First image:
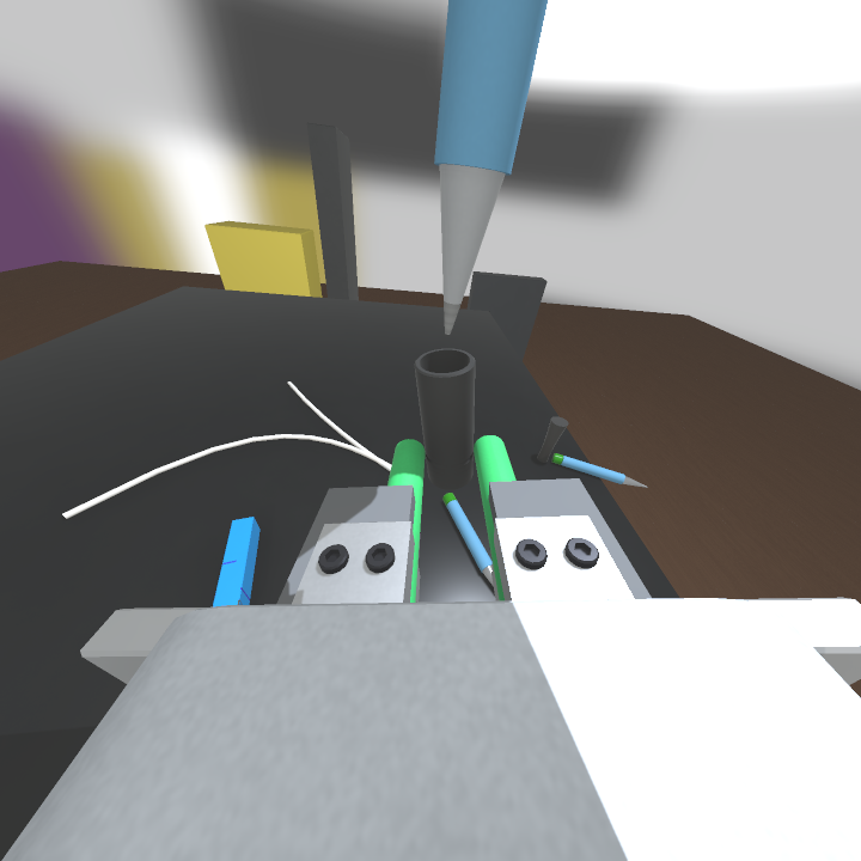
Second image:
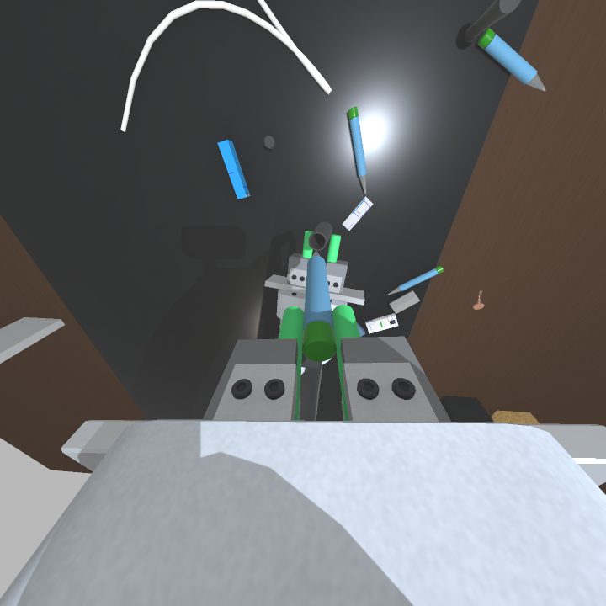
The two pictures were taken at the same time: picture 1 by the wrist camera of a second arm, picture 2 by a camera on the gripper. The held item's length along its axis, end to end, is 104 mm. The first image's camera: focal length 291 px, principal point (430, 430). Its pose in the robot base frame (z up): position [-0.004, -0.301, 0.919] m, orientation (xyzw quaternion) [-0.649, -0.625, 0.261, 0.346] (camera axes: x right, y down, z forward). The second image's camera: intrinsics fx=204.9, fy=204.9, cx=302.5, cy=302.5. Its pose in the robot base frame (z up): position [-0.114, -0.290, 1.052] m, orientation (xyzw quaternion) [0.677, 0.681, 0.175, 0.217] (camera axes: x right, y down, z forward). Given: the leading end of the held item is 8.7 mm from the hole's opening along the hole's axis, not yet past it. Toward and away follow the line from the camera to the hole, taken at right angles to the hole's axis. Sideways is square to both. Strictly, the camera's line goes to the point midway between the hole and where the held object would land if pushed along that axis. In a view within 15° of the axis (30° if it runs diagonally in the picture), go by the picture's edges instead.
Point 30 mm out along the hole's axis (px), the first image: (436, 207)
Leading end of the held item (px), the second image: (315, 251)
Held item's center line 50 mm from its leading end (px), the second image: (316, 280)

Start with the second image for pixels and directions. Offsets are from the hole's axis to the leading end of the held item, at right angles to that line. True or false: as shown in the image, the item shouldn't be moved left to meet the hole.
False

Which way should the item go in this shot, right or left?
It should go left.
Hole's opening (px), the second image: (317, 241)
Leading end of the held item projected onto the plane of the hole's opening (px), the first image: (449, 370)
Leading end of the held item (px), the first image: (447, 333)

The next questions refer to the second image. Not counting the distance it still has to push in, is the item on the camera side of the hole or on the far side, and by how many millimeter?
On the far side, 4.2 mm.
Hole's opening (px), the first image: (444, 360)

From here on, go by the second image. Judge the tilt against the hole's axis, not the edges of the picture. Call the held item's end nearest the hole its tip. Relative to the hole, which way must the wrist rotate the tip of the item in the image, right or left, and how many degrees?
Right, 10 degrees

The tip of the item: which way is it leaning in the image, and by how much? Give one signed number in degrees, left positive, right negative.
10°
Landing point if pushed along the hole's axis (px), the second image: (317, 247)
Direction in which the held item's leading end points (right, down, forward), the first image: [-0.11, 0.77, 0.63]

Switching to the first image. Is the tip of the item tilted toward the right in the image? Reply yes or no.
no

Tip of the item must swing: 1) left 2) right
2
